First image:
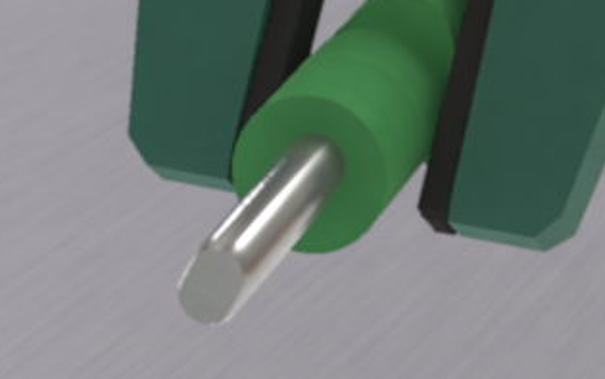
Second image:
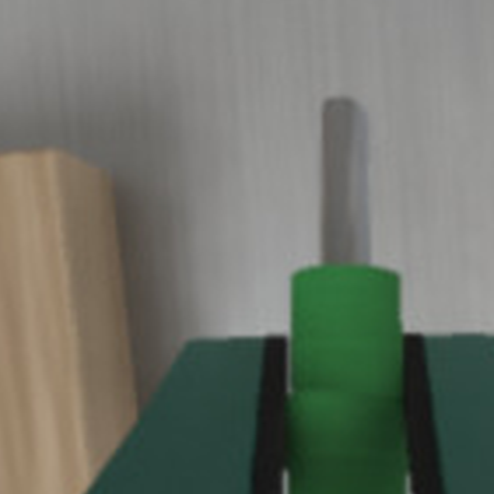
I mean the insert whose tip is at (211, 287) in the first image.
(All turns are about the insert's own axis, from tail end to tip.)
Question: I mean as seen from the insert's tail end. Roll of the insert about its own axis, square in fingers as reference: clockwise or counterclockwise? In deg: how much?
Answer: Counterclockwise, 24.6°
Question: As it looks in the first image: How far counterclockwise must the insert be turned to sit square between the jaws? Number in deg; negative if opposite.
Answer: 24.6
